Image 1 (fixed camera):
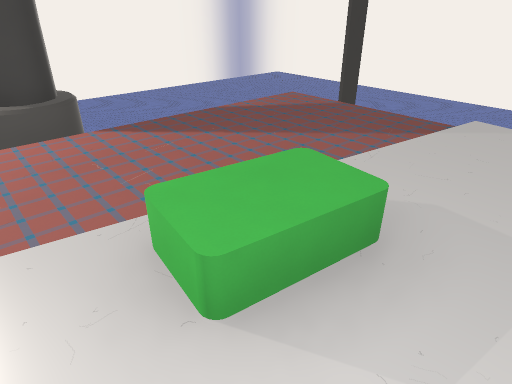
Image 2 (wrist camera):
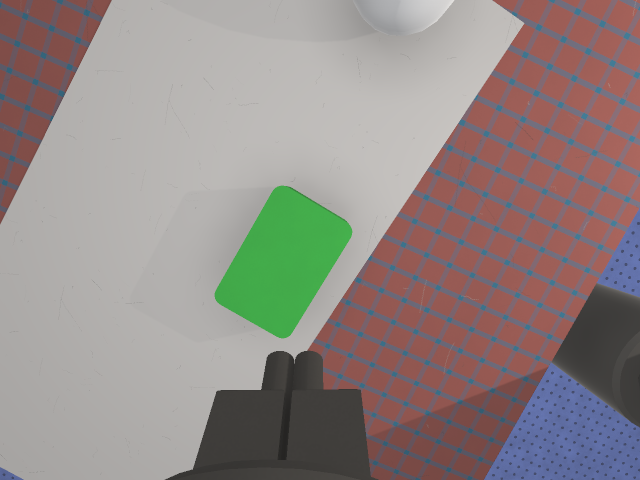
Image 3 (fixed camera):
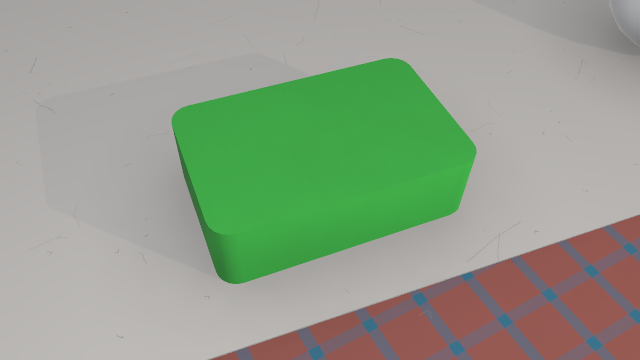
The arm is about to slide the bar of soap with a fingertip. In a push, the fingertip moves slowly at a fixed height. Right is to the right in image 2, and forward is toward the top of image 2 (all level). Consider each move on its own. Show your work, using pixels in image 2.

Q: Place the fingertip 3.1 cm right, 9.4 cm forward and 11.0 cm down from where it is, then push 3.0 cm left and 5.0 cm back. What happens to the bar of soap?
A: Center of mass: (284, 260)
Path: (356, 139) to (310, 217)
The line of the push goes through the center of mass.
That leaves almost no lever to turn it.
Answer: It slides along with almost no turn.

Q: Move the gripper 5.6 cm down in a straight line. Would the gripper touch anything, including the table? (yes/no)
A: Path of the gripper's tip: (295, 363) to (303, 310)
Height above the table: 13.2 cm to 7.6 cm
Nothing is in the way.
Answer: no
